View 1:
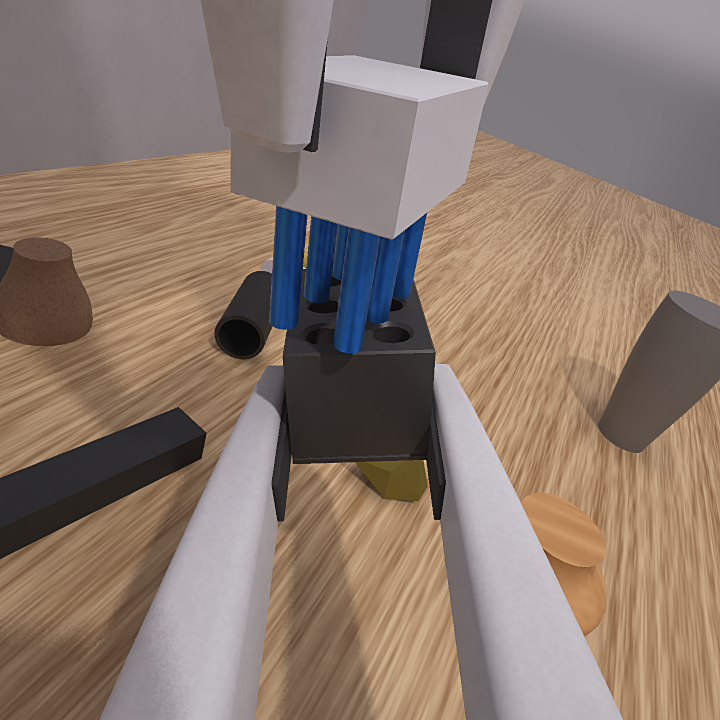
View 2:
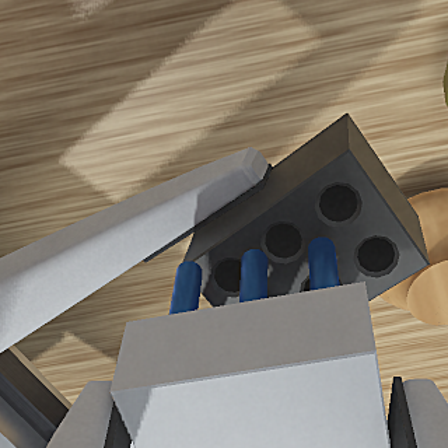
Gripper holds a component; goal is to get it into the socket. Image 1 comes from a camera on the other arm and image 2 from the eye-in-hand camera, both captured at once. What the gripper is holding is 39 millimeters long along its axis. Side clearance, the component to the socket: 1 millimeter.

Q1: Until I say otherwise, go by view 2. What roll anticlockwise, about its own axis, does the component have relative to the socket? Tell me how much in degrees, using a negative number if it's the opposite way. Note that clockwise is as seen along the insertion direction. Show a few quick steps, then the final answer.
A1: Across its leading end, its midline runs from [189, 300] to [335, 275]
Matched to the socket, that would run from [204, 324] to [322, 248]
So it's rolled about 26° clockwise
Final answer: -26
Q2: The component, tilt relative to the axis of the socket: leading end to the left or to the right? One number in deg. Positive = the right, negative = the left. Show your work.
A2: Leading end at [261, 288]
30 mm back along its center line: [259, 397]
If it were straight, that would be at [245, 376]
The difference has a component of 16.1 px to the right
At about 6.57 px/mm, that's 16.1 / 6.57 = 2.5 mm
Its back end leans asin(2.5 / 30) = 5° that way, so its leading end points to the left
Final answer: -5
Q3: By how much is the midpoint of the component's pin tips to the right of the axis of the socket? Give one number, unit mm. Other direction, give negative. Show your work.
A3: Leading end at [261, 288], socket at [302, 267]
Gap along the axis ≈ 3.1 mm
Pushed straight in, it lands at [262, 280]
Its miss has a component of 37.8 px to the left
Scale that way ≈ 5.41 px/mm
Offset = 37.8 / 5.41 = 7.0 mm
Final answer: -7.0
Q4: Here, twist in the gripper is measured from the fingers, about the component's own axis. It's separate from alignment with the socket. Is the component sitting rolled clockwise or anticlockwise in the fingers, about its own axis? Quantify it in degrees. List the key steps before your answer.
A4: Across its leading end, its midline runs from [189, 300] to [335, 275]
Square in the fingers, that would run from [187, 287] to [336, 288]
So it's rolled about 12° anticlockwise
Final answer: anticlockwise, 12°
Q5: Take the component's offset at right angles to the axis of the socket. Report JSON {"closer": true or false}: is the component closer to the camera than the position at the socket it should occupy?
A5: {"closer": false}
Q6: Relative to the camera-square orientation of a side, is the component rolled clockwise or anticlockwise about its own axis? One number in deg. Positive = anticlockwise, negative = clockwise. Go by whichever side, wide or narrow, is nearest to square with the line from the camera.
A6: 13
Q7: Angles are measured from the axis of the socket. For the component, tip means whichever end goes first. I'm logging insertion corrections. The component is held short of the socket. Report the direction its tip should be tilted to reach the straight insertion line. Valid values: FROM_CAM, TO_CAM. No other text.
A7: FROM_CAM
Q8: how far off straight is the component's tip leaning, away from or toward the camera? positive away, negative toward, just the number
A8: -7°
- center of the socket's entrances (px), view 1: [355, 303]
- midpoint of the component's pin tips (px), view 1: [345, 306]
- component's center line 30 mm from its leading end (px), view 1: [369, 134]
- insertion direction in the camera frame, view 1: [0.01, 0.85, 0.53]
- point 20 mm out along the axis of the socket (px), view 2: [298, 319]
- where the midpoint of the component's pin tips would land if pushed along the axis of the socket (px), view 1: [345, 321]
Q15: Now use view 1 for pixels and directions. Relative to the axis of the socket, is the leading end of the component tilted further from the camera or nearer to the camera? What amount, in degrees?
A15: further, 1°
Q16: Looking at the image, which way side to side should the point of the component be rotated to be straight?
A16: Right
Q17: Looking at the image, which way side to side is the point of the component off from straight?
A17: Left
